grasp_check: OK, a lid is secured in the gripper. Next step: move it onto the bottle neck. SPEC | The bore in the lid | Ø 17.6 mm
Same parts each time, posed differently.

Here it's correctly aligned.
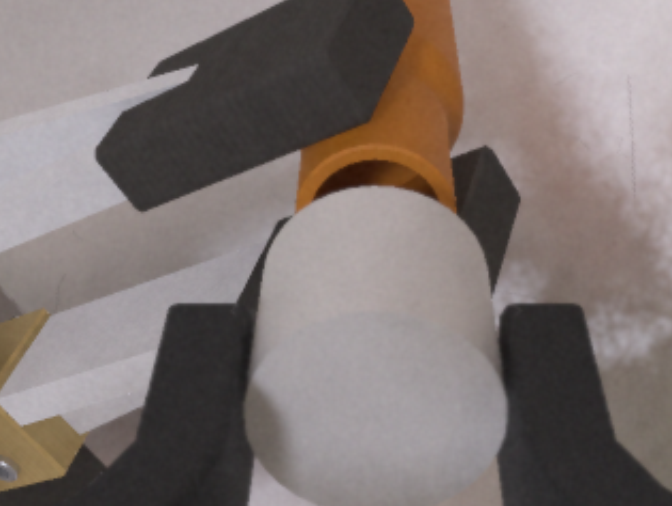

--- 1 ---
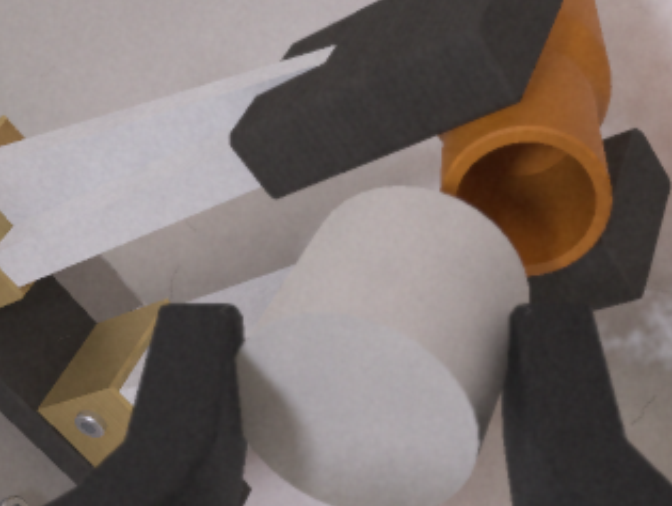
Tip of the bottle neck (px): (525, 205)

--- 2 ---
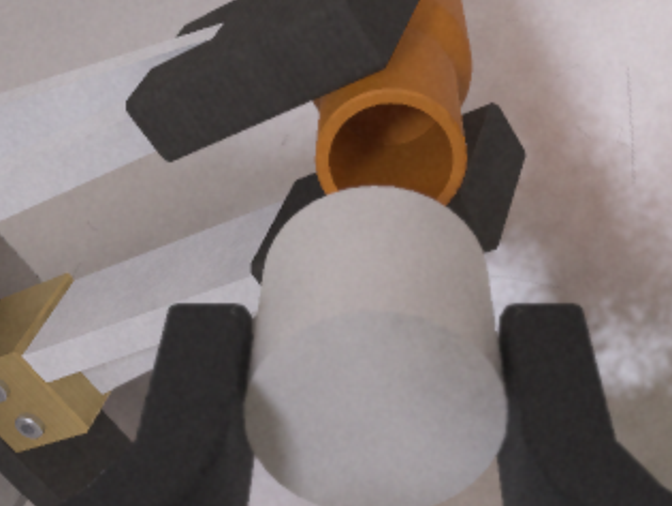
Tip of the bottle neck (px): (390, 161)

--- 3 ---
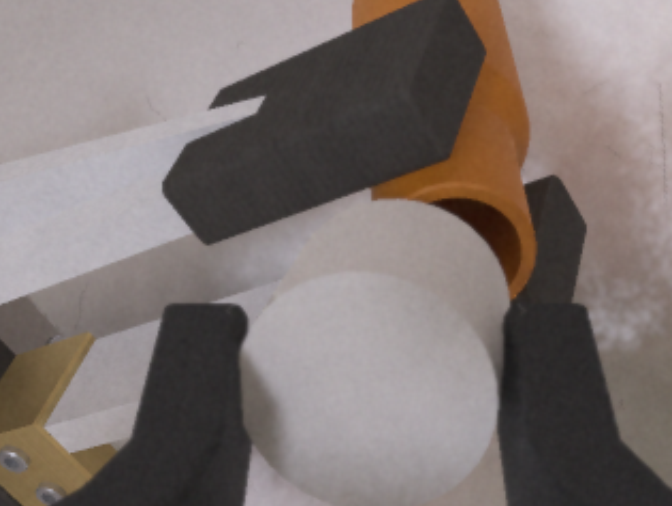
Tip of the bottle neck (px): (454, 256)

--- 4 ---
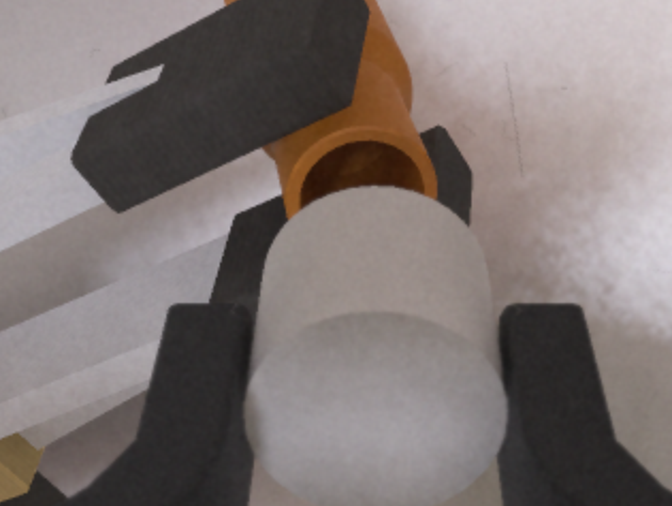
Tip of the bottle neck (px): (362, 198)

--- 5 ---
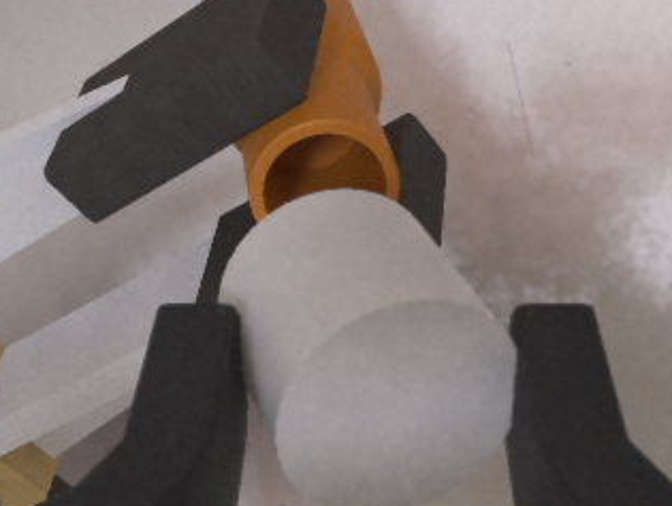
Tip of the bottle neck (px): (325, 191)

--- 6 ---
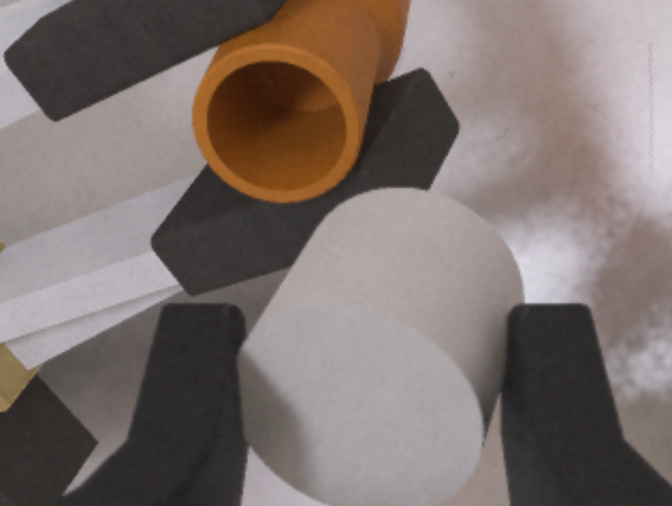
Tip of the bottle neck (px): (276, 128)

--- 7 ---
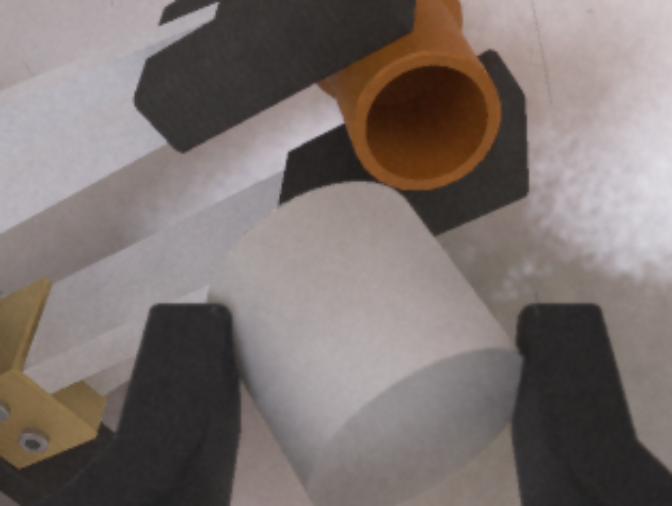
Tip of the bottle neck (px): (427, 124)
